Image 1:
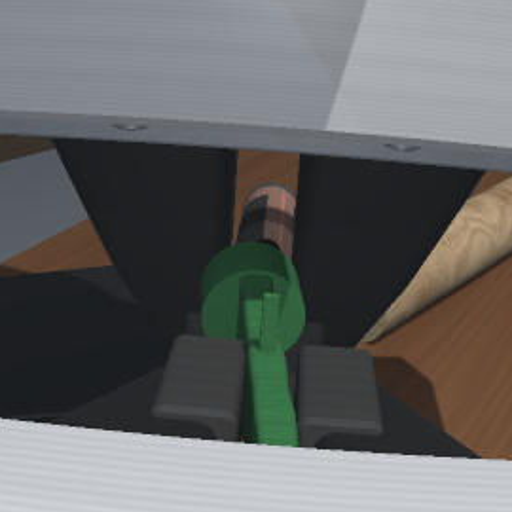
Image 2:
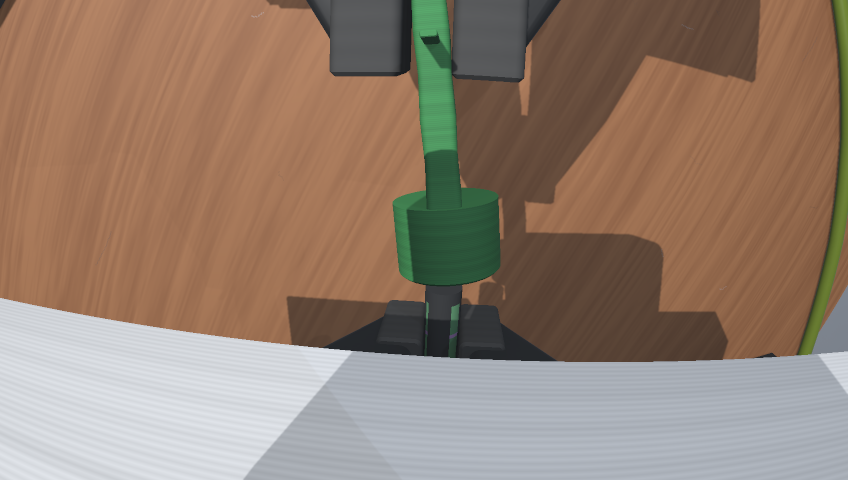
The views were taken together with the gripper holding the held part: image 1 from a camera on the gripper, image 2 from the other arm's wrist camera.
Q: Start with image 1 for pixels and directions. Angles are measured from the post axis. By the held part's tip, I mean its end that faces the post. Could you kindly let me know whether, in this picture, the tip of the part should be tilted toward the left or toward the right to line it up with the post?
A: The tip should be tilted toward the right.

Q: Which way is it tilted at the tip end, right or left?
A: left

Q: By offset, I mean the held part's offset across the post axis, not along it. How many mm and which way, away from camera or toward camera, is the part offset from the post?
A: 19.4 mm toward the camera.

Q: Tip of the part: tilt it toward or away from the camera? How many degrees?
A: Away, 4°

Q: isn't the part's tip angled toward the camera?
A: yes

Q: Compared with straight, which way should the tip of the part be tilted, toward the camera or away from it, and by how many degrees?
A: Away from the camera, 4°
